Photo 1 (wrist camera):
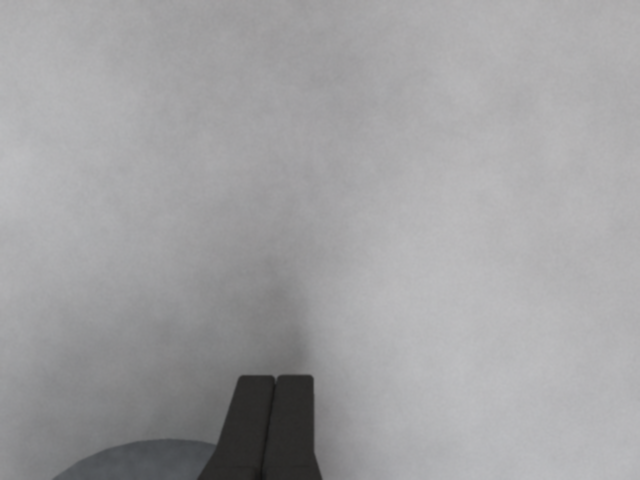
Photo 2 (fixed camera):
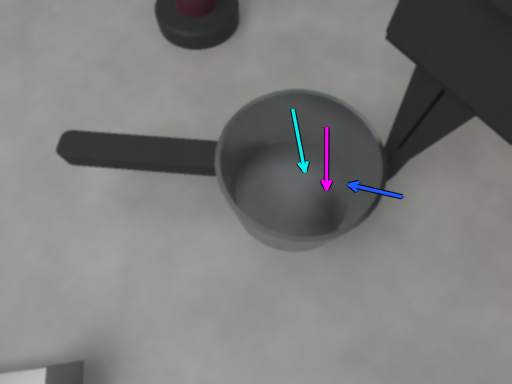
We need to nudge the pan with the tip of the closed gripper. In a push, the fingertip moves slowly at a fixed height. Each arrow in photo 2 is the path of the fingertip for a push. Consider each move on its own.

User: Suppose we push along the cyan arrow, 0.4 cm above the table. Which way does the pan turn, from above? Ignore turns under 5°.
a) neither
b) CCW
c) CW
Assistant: c

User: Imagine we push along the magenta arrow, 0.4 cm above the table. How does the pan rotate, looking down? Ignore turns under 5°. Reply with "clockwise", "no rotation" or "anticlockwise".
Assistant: clockwise

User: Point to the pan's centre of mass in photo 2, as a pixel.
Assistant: (284, 179)
